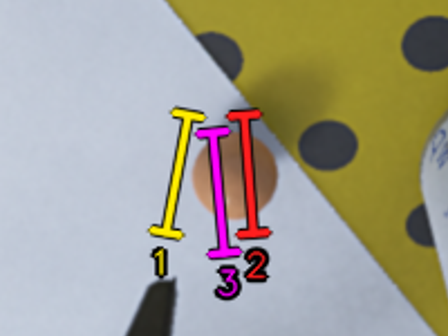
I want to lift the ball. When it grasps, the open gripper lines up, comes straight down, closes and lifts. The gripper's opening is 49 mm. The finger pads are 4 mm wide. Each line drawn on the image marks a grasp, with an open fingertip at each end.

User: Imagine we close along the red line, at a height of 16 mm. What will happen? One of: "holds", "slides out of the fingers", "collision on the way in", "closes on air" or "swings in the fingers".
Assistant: holds
